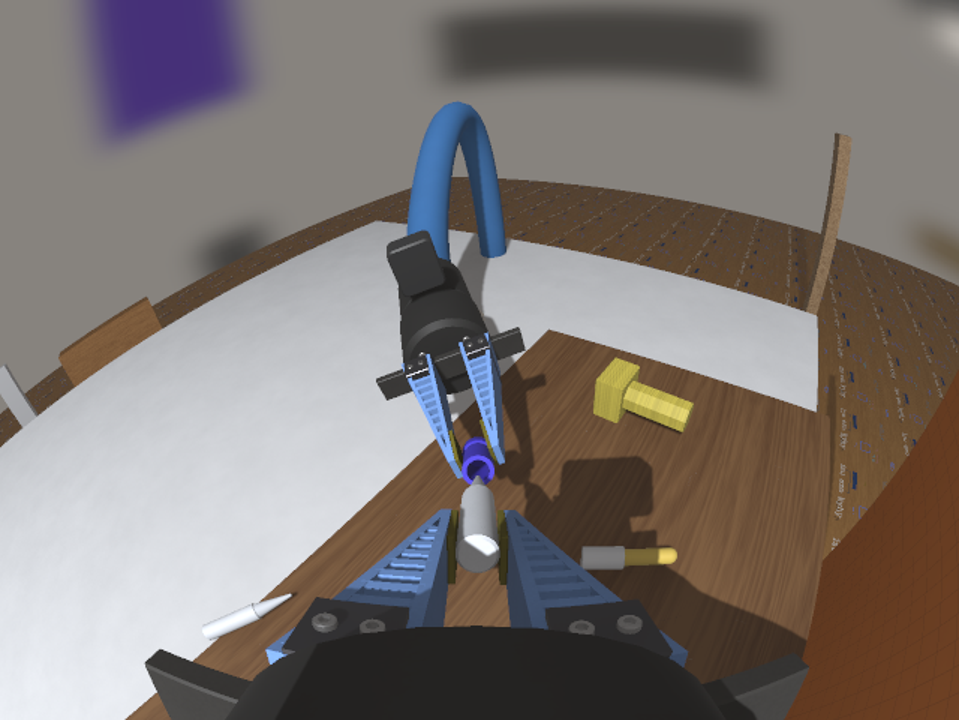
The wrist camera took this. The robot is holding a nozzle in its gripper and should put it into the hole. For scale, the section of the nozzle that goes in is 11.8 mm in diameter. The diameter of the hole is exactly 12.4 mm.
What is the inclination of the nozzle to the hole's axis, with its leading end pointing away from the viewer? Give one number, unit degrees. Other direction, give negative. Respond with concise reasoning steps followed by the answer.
If it were straight, the nozzle would be seen about 17° from end-on
It's seen about 17° from end-on
Its tail end leans 17 - 17 = 0°
Final answer: 0
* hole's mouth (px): (478, 471)
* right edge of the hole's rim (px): (489, 471)
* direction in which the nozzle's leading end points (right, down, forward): [0.00, 0.00, 1.00]
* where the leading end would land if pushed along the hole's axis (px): (478, 471)
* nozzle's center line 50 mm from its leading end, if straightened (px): (477, 513)
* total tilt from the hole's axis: 0°
